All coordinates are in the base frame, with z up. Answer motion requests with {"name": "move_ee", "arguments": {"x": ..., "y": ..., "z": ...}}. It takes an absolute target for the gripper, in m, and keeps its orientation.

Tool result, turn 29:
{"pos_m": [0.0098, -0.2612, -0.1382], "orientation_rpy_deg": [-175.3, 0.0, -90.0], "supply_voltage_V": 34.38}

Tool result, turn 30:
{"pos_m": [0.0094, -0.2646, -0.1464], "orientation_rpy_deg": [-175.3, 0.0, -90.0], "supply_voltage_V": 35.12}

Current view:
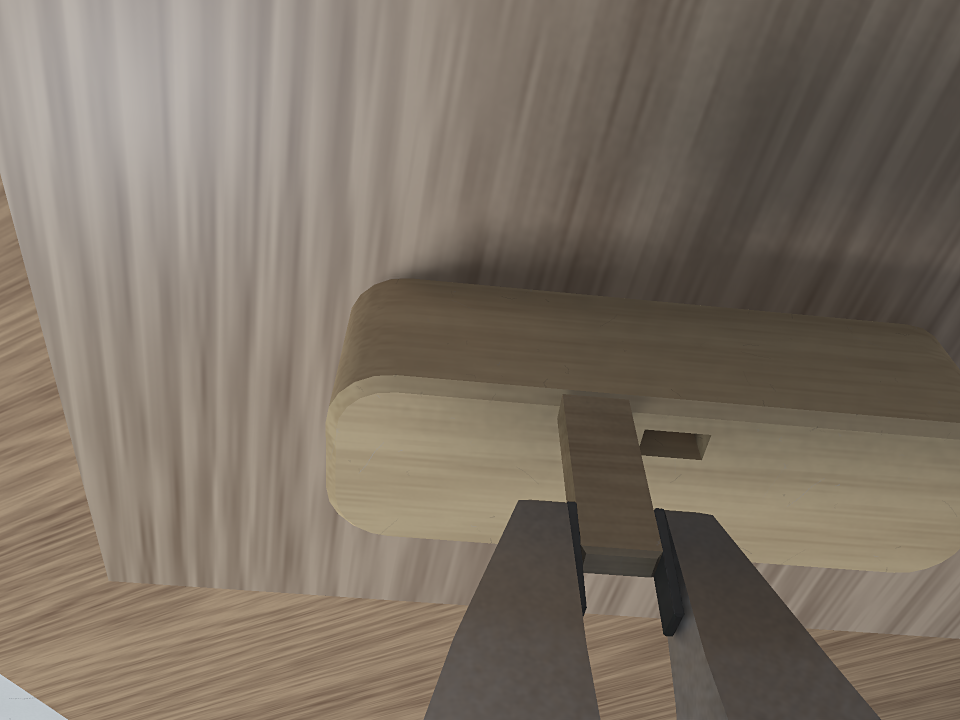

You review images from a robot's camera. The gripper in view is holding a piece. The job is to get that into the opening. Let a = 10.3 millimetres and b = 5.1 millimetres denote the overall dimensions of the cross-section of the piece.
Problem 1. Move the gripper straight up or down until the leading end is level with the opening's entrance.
{"name": "move_ee", "arguments": {"x": 0.0094, "y": -0.2646, "z": -0.1466}}

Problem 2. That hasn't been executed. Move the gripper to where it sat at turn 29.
{"name": "move_ee", "arguments": {"x": 0.0098, "y": -0.2612, "z": -0.1382}}

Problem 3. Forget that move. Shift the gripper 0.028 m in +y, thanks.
{"name": "move_ee", "arguments": {"x": 0.0094, "y": -0.2366, "z": -0.1464}}

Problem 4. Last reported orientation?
[-175.3, 0.0, -90.0]
